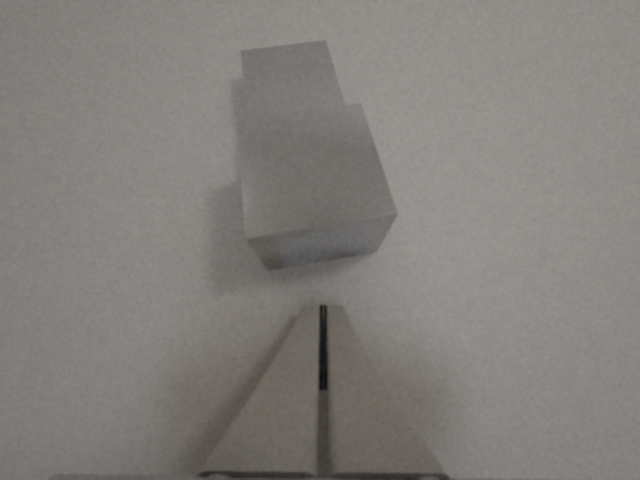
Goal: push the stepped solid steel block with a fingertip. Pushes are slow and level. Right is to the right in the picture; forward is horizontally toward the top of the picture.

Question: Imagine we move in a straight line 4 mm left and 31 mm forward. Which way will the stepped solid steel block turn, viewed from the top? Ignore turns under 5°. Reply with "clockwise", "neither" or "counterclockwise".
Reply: neither

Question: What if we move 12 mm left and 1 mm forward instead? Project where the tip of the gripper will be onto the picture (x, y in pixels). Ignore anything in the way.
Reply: [293, 312]

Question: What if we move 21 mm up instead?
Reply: [323, 306]
